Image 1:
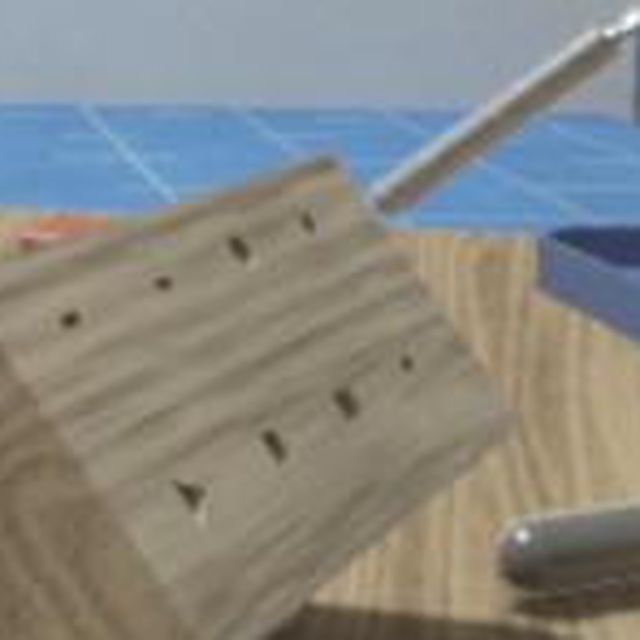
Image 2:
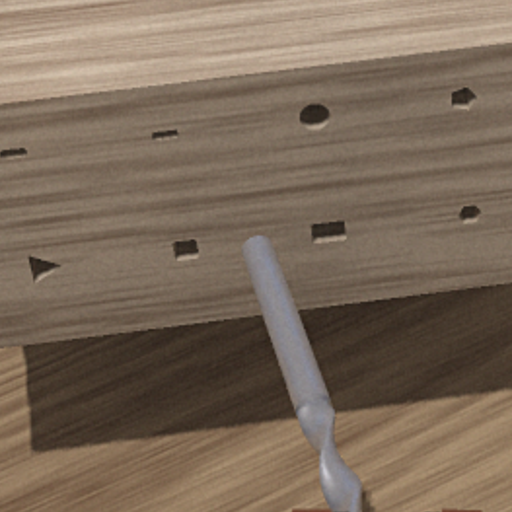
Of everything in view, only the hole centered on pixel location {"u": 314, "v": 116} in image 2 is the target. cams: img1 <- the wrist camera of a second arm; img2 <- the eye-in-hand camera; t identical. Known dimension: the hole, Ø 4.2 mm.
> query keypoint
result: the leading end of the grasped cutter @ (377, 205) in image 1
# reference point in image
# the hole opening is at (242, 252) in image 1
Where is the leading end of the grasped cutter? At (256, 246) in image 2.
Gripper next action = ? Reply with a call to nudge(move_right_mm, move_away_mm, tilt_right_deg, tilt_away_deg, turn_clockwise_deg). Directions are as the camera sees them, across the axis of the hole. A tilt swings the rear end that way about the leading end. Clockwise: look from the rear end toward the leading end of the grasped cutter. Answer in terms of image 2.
nudge(8.8, -6.3, -11, 0, 0)
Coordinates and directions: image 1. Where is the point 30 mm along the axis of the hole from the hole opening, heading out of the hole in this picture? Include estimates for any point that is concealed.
(452, 87)
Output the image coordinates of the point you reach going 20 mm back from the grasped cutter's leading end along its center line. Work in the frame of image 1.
(536, 90)
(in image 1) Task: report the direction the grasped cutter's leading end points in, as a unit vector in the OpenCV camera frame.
[-0.81, 0.59, 0.06]
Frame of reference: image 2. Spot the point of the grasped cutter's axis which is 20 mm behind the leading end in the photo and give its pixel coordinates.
(294, 353)
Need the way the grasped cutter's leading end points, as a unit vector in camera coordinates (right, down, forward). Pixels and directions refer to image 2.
[-0.29, -0.44, 0.85]
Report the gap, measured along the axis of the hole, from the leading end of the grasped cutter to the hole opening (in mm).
19
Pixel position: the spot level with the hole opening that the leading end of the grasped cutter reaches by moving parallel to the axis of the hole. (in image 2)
(253, 160)
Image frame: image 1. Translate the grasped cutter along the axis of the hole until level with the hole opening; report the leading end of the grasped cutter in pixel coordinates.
(241, 311)
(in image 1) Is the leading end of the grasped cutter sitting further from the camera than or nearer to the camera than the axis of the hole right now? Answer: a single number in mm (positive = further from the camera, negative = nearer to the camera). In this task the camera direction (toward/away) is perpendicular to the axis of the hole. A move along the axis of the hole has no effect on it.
-10
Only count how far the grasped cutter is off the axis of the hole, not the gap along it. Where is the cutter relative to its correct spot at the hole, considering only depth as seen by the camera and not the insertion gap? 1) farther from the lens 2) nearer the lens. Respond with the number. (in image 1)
2
